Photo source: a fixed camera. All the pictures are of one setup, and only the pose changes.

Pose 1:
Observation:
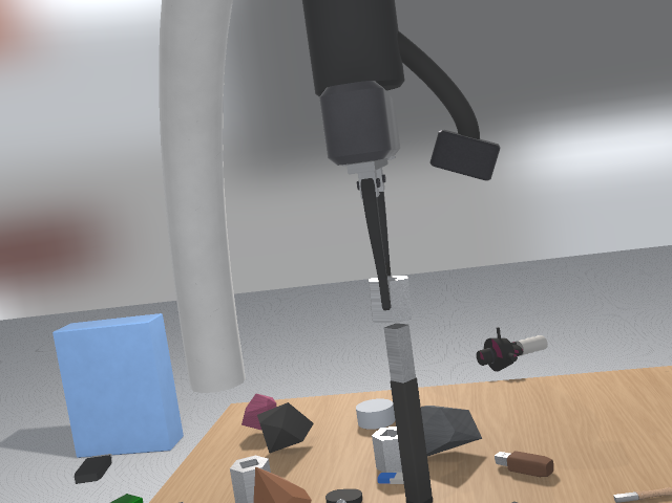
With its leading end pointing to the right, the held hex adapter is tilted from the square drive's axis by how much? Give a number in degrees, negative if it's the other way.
-2.9
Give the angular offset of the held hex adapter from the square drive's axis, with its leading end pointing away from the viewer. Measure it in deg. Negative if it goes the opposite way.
-2.5
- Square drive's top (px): (396, 326)
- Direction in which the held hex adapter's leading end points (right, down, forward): [0.09, 0.99, 0.08]

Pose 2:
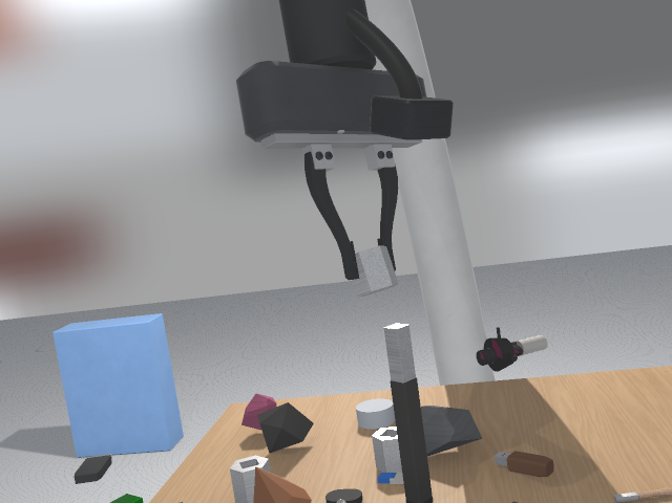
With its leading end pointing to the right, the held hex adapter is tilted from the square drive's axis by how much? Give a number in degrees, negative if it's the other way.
10.4
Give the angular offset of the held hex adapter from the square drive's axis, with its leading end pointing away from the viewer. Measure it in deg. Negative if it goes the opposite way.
-13.7
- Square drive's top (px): (396, 326)
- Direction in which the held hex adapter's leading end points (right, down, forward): [0.30, 0.95, -0.12]
